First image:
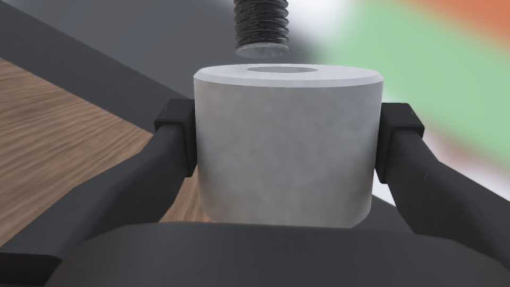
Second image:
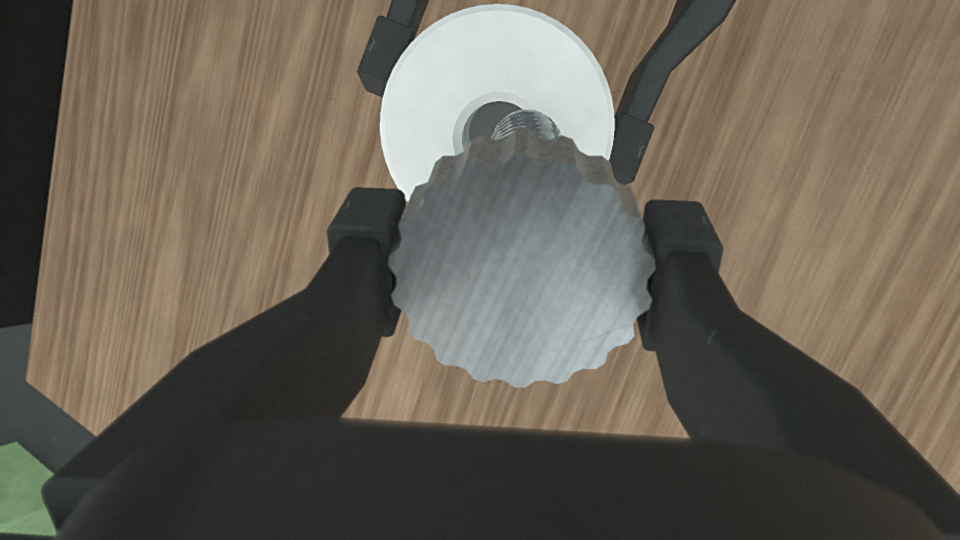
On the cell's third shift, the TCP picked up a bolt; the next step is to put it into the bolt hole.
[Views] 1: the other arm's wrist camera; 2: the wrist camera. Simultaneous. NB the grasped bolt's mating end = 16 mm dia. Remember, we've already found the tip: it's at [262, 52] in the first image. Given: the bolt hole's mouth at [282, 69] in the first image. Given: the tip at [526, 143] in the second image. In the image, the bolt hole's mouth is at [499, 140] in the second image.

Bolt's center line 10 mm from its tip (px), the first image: [261, 17]
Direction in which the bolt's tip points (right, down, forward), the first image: [0.03, 1.00, 0.03]
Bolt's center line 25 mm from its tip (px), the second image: [524, 186]
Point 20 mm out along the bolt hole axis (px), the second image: [498, 146]
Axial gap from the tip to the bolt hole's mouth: 5 mm
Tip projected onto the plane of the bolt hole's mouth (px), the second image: [526, 141]
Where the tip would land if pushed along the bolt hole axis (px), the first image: [262, 69]
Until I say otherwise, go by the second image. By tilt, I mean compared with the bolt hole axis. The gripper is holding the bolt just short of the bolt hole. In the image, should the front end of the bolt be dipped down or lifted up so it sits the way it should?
down
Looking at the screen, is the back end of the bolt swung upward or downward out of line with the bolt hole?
downward
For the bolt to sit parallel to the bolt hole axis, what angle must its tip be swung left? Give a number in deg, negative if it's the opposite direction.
2
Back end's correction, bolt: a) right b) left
a
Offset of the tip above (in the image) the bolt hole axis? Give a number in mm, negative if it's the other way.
0
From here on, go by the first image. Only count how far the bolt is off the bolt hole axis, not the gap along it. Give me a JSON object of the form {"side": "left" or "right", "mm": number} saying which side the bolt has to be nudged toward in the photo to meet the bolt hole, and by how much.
{"side": "right", "mm": 6}
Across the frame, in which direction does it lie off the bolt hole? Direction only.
left
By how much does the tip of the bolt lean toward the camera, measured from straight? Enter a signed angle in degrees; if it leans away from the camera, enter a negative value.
15°
